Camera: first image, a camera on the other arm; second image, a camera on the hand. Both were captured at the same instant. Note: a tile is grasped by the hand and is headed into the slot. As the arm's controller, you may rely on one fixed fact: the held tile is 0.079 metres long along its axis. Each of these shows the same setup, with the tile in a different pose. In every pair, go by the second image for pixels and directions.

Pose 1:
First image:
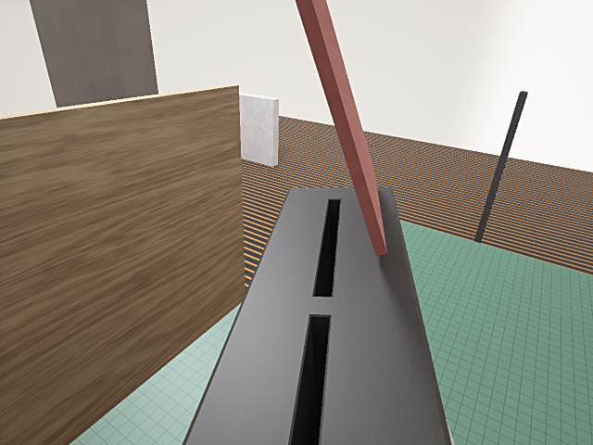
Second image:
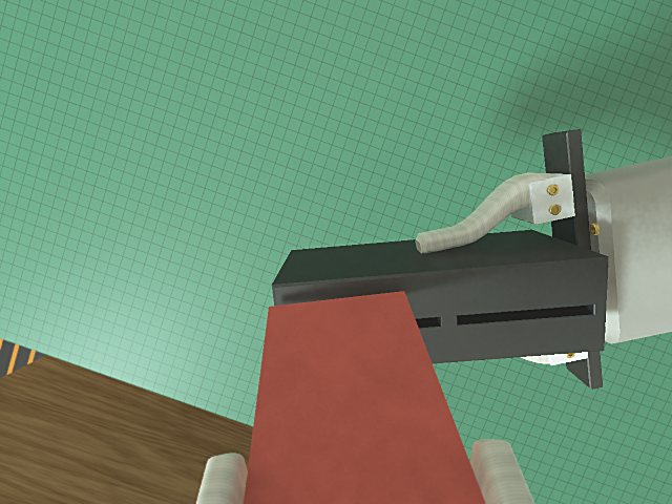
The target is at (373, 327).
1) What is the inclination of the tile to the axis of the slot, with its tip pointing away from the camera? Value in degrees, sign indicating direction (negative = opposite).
-16
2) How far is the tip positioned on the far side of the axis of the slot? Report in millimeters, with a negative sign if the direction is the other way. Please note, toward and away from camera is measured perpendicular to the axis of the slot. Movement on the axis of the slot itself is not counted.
-12.2
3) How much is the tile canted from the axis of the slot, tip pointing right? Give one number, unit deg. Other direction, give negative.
-3

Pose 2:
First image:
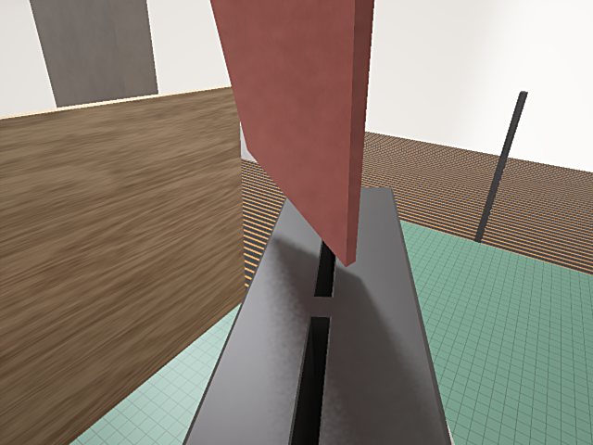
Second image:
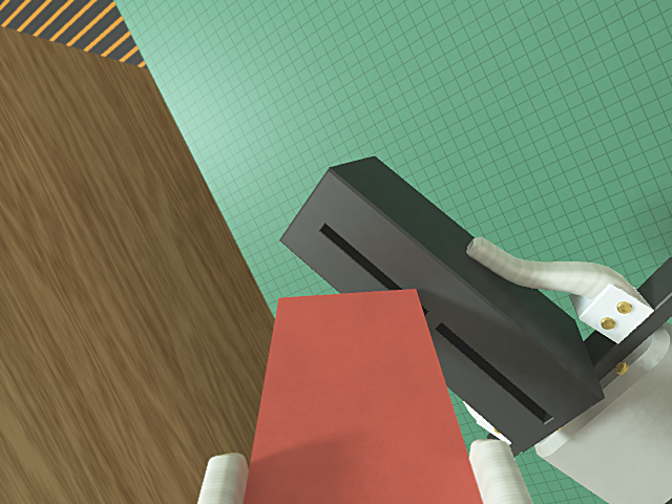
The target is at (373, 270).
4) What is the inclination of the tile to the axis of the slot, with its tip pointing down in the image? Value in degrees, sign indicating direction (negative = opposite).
-13
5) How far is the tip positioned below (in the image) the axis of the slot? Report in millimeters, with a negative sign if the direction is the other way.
6.7
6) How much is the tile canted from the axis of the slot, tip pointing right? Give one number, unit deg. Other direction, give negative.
-21

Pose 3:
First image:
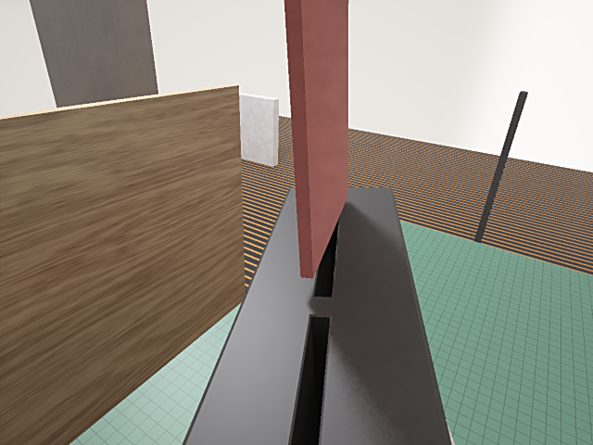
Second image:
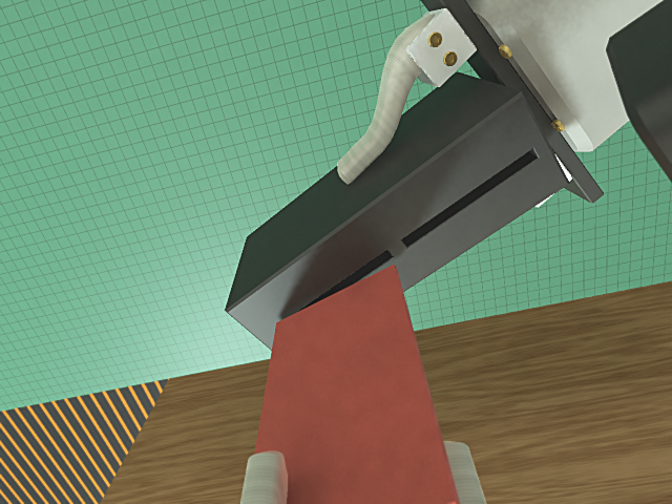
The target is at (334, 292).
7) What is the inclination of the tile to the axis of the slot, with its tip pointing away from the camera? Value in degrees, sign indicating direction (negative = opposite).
-1
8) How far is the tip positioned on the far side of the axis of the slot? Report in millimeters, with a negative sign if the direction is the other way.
0.1
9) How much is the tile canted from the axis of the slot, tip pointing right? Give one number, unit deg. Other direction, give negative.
2

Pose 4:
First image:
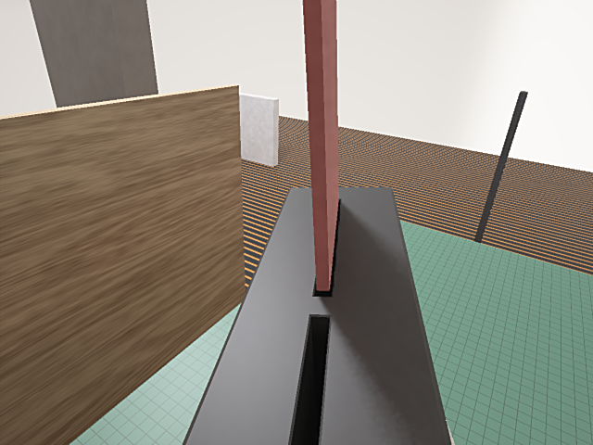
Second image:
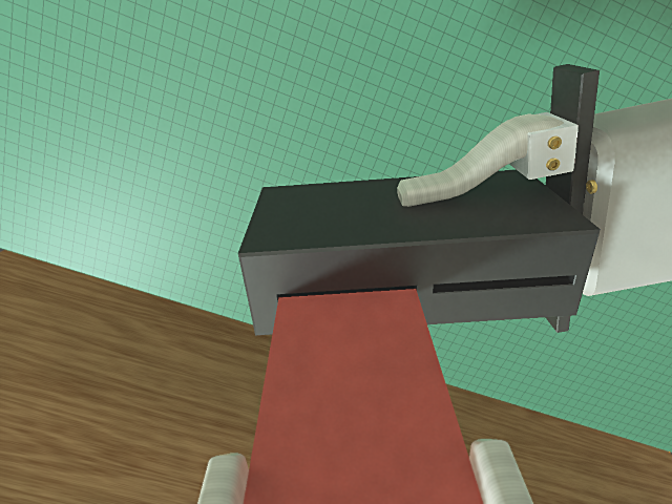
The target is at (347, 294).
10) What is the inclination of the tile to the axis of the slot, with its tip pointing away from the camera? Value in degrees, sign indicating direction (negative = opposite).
0
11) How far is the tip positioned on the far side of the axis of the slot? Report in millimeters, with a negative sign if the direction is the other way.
0.0
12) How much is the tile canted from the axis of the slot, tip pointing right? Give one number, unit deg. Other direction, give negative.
0

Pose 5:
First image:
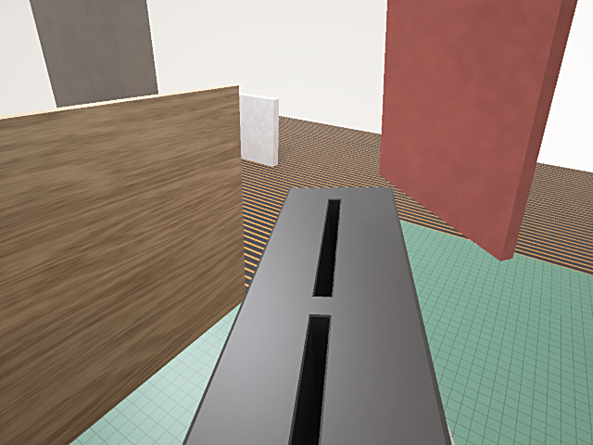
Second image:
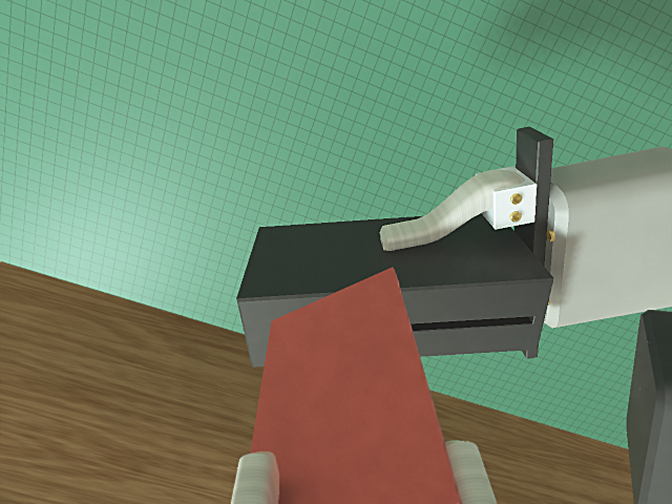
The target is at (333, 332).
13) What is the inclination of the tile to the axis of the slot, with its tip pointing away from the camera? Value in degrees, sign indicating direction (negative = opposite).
0
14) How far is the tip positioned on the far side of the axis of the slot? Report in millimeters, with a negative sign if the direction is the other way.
-24.3
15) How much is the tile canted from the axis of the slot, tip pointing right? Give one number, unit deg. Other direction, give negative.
-1
